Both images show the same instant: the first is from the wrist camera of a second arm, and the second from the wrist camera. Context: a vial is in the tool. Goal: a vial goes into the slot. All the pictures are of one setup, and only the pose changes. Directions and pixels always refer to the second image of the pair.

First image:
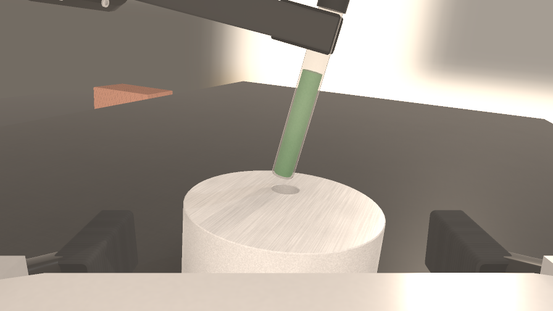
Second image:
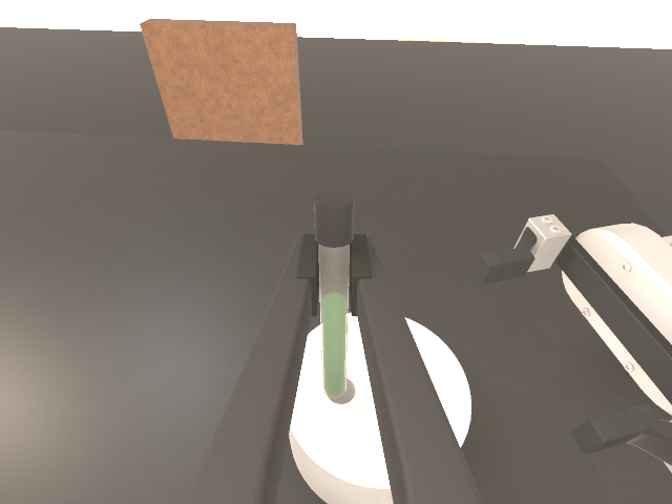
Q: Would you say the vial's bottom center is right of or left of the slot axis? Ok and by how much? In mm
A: Left, 3 mm

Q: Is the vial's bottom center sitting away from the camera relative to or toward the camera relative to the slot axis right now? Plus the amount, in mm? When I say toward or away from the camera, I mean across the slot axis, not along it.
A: Toward, 3 mm

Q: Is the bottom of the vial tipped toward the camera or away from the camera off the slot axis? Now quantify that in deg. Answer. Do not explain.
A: Toward, 10 deg

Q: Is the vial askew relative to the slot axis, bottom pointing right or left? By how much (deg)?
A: Right, 1 deg

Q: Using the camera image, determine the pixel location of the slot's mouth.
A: (340, 389)

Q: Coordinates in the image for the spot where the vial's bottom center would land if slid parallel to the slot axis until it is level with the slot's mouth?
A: (334, 395)

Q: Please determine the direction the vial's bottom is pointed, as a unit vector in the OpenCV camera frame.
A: [0.00, 0.85, 0.53]

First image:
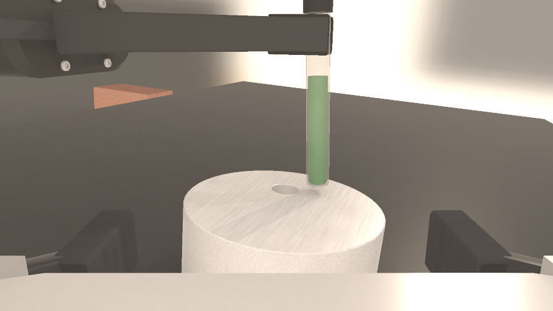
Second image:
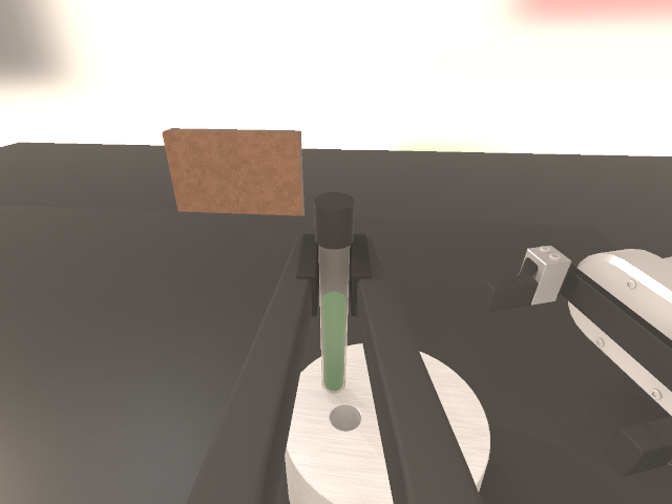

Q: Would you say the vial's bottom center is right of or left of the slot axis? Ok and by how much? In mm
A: Left, 5 mm

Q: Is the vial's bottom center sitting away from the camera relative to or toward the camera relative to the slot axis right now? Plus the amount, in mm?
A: Away, 15 mm

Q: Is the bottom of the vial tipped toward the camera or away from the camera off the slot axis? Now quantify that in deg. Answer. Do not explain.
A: Away, 7 deg

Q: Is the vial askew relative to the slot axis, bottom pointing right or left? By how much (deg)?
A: 0 deg

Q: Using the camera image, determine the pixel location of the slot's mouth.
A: (345, 416)

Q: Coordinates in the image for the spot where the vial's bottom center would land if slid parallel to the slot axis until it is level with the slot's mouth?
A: (333, 389)

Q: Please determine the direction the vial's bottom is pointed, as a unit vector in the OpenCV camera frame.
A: [-0.01, 0.83, 0.57]

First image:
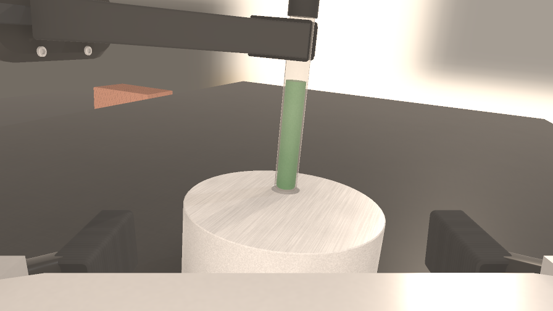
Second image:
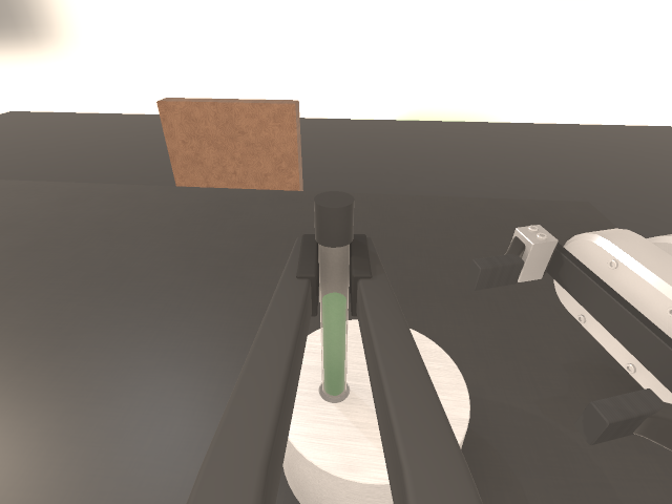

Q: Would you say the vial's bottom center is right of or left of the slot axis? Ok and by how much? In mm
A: 0 mm

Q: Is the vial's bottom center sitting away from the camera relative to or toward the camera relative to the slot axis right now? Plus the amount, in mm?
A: 0 mm

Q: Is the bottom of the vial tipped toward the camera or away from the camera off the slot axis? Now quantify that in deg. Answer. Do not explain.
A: 0 deg

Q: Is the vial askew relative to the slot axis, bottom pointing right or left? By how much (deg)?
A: 0 deg

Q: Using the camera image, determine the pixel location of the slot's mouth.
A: (334, 389)

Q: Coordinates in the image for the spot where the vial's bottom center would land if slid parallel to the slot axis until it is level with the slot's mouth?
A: (334, 389)

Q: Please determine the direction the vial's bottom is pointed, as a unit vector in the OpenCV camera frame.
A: [0.00, 0.85, 0.53]

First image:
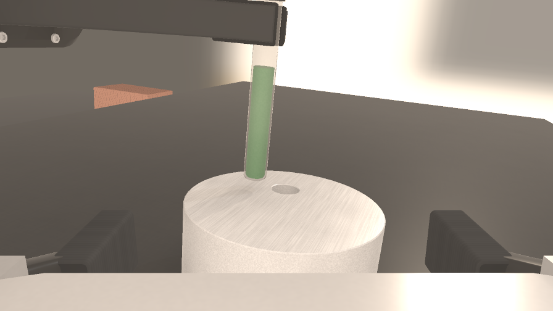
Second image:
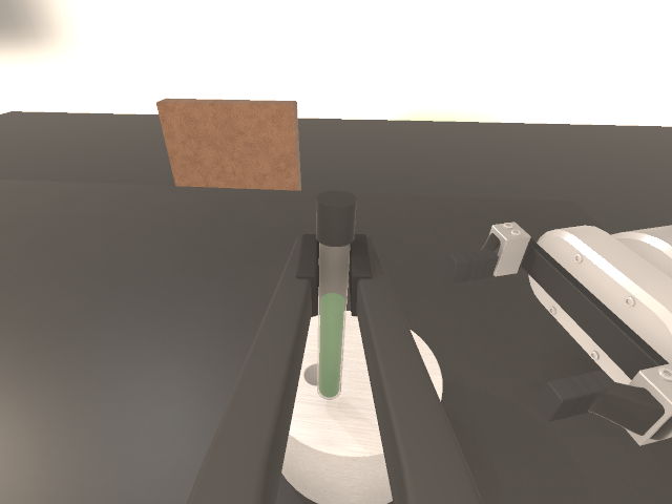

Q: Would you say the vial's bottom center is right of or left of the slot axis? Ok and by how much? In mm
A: Right, 5 mm

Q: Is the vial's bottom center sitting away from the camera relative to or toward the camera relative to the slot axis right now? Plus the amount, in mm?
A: Toward, 15 mm

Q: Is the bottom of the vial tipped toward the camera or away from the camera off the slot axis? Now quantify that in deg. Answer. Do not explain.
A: Toward, 1 deg

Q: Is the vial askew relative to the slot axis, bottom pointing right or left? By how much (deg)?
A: Left, 2 deg

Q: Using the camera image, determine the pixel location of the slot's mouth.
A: (317, 374)

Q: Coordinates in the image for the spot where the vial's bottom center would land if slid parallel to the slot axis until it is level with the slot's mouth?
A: (329, 398)

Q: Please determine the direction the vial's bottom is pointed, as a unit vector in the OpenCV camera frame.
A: [-0.04, 0.85, 0.52]

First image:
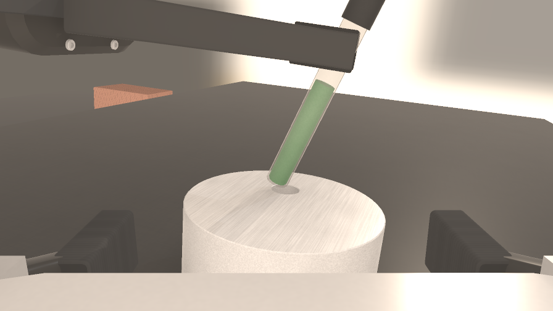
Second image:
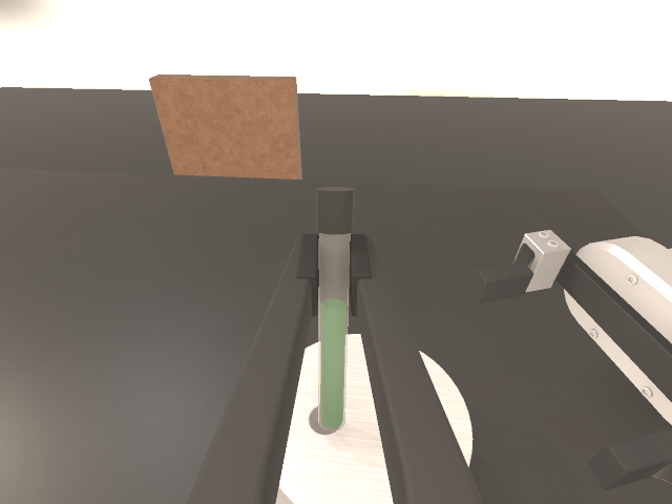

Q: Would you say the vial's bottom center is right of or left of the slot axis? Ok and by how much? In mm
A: Right, 3 mm

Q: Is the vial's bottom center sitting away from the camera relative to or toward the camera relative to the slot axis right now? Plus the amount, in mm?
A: Toward, 4 mm

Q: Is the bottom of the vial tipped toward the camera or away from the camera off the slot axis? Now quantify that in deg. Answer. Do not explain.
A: Toward, 20 deg

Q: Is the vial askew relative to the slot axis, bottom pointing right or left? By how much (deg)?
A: Left, 2 deg

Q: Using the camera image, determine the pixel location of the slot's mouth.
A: (325, 418)

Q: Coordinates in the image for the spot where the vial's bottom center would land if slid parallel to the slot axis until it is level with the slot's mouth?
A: (331, 428)

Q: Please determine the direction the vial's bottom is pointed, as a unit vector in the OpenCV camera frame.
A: [-0.02, 0.96, 0.27]

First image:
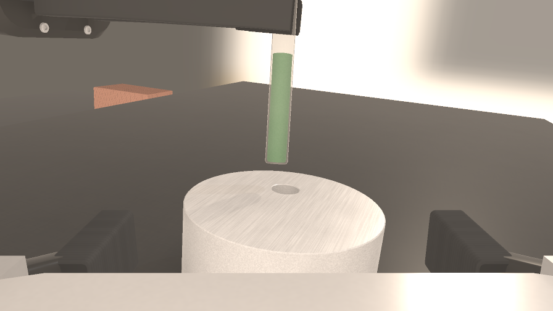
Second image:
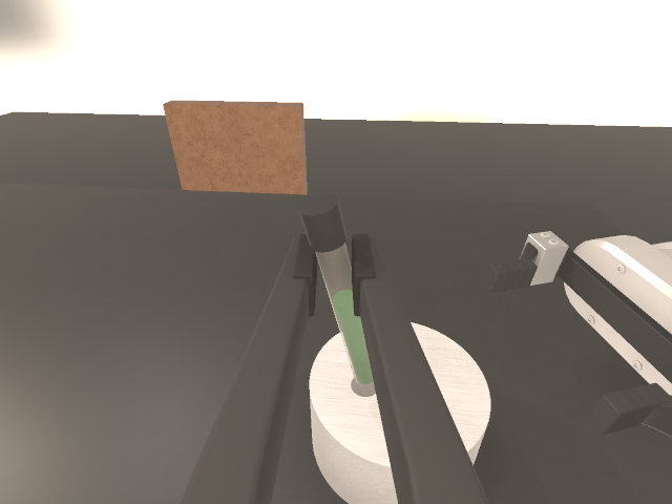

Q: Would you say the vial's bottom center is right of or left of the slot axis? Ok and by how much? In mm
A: Right, 1 mm

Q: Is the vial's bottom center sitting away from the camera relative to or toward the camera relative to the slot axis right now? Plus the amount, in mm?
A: Toward, 6 mm

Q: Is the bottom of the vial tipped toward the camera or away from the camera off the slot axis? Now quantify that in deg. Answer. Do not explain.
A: Away, 6 deg

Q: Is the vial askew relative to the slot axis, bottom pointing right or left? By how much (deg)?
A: Right, 12 deg

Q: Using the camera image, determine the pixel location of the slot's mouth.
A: (364, 384)

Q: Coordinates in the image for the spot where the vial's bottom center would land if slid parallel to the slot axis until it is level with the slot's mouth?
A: (365, 394)

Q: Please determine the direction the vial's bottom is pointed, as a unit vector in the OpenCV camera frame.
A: [0.21, 0.78, 0.58]
